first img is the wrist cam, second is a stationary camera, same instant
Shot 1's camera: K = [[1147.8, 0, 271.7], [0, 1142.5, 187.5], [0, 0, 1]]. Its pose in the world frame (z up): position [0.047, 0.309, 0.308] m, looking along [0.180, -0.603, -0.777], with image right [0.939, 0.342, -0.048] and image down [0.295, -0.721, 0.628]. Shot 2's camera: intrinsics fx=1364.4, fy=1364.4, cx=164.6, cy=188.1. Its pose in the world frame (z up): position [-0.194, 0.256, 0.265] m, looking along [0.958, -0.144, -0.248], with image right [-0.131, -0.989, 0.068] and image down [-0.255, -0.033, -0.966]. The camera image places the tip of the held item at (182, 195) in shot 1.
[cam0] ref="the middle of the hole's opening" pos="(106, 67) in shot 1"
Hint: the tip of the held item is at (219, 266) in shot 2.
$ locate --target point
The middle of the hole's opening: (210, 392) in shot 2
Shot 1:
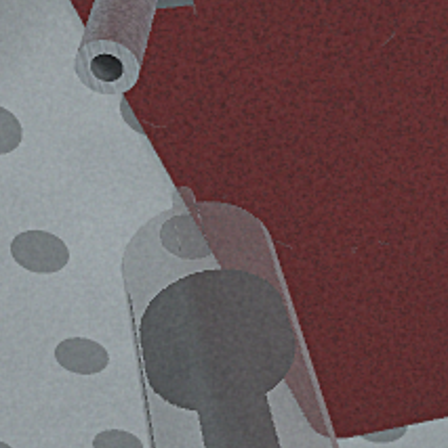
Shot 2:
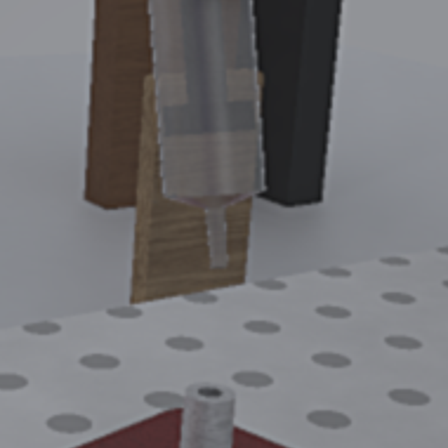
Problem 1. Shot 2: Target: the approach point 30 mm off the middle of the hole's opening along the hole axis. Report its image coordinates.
(222, 245)

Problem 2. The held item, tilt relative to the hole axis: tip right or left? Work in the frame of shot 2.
right

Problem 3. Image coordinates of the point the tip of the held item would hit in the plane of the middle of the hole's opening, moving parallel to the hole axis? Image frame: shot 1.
(196, 112)

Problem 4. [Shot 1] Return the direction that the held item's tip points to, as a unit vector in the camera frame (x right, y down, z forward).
[-0.20, -0.60, 0.78]

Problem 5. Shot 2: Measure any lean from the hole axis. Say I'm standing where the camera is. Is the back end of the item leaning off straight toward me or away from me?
Away

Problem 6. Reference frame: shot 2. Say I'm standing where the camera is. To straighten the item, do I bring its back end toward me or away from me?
Toward

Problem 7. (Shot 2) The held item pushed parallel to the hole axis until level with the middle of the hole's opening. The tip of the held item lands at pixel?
(211, 362)

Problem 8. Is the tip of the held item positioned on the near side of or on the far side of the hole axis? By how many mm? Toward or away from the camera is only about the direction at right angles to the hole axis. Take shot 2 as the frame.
far side, 16 mm

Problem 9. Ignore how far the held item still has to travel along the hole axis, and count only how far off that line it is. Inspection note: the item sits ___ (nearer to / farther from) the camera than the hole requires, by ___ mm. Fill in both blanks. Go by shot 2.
Farther from, 16 mm

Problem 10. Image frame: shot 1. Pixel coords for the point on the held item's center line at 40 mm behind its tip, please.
(231, 401)

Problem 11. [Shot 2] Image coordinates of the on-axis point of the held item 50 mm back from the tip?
(201, 19)

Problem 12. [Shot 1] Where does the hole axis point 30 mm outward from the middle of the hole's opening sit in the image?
(70, 190)

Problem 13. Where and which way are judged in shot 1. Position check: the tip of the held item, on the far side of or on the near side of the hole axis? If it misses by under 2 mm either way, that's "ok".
far side

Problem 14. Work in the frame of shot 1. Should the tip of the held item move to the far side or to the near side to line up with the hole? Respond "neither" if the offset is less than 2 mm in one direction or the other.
near side

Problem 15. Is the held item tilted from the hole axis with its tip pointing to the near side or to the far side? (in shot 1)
far side
